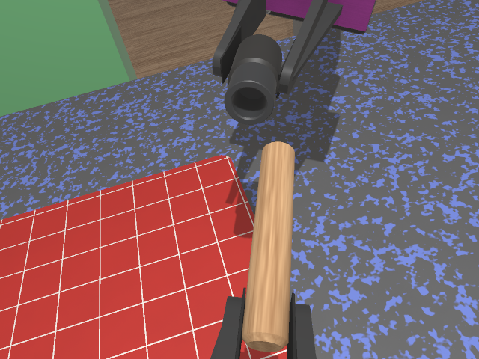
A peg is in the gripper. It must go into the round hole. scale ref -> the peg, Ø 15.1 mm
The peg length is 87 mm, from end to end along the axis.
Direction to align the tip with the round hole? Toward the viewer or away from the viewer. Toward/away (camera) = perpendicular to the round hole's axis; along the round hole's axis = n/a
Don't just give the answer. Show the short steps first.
Tip at (278, 150), round hole at (248, 103)
Gap along the axis ≈ 12.0 mm
Pushed straight in, it lands at (279, 135)
Its miss has a component of 27.2 px away from the viewer
Scale that way ≈ 1.8 px/mm
Offset = 27.2 / 1.8 = 15.1 mm
=> toward
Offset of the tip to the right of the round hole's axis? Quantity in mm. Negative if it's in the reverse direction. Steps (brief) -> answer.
Tip at (278, 150), round hole at (248, 103)
Gap along the axis ≈ 12.0 mm
Pushed straight in, it lands at (279, 135)
Its miss has a component of 35.2 px to the right
Scale that way ≈ 2.1 px/mm
Offset = 35.2 / 2.1 = 16.8 mm
=> 16.8
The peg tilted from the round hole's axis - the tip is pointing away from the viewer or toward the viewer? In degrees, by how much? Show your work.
Tip at (278, 150)
50 mm back along its center line: (271, 245)
If it were straight, that would be at (271, 231)
The difference has a component of 15.1 px away from the viewer
At about 1.76 px/mm, that's 15.1 / 1.76 = 8.6 mm
Its rear end leans asin(8.6 / 50) = 10° that way, so its tip points toward the viewer
=> toward, 10 degrees
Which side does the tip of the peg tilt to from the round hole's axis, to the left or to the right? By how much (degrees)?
left, 1 degree
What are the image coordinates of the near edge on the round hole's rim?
(250, 88)
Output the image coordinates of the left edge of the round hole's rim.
(231, 101)
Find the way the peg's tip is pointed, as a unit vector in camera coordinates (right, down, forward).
[0.12, -0.77, 0.63]
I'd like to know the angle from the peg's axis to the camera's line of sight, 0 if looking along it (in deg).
46 degrees
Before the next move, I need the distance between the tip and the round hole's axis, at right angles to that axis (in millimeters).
22.5 mm
